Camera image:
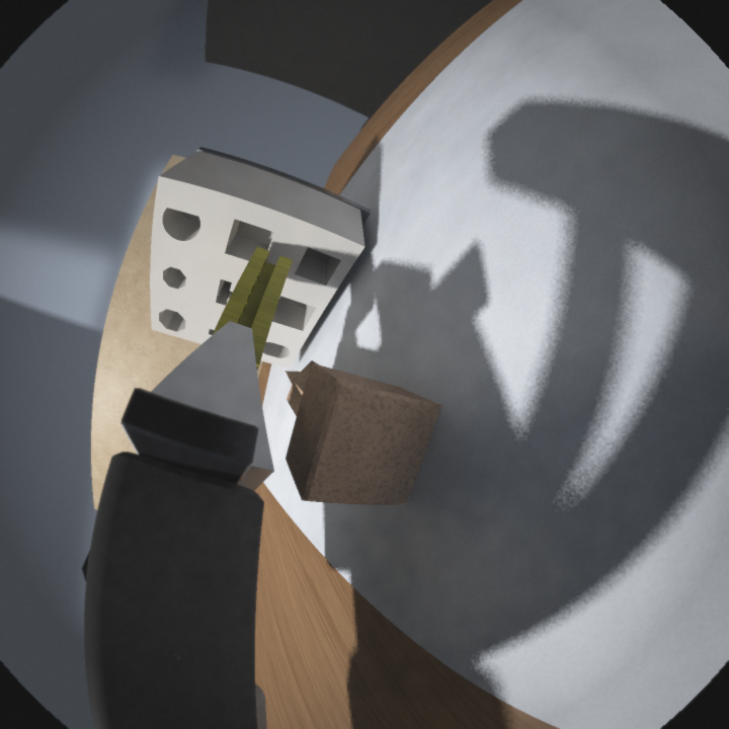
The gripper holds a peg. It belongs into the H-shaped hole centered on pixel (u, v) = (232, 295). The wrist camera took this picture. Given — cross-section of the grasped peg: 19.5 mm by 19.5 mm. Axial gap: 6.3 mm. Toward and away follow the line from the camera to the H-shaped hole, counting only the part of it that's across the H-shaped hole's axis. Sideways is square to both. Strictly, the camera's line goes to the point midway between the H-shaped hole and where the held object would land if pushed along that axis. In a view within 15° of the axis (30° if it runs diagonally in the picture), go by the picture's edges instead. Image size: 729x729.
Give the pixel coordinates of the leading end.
[269, 266]
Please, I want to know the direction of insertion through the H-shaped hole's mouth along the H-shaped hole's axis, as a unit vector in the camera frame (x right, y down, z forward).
[-0.06, -0.80, 0.59]
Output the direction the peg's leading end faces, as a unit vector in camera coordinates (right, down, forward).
[0.00, -0.78, 0.62]
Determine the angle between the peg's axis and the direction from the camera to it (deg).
36°
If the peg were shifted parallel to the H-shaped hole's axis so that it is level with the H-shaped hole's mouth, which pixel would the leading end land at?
[271, 260]
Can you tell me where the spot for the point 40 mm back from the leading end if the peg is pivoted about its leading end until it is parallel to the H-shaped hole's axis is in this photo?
[254, 320]
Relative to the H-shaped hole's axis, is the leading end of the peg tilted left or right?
Right
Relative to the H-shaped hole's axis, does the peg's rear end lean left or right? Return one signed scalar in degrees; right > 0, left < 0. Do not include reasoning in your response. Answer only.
-4
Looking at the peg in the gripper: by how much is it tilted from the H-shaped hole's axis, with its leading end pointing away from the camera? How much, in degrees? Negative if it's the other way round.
0
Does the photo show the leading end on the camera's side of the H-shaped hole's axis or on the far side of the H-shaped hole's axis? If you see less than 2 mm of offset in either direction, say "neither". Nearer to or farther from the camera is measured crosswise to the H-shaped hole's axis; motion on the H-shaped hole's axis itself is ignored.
Camera's side
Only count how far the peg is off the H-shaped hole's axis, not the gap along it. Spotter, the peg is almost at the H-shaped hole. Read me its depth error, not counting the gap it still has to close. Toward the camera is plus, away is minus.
+34.4 mm
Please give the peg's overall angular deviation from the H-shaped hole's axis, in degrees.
4°
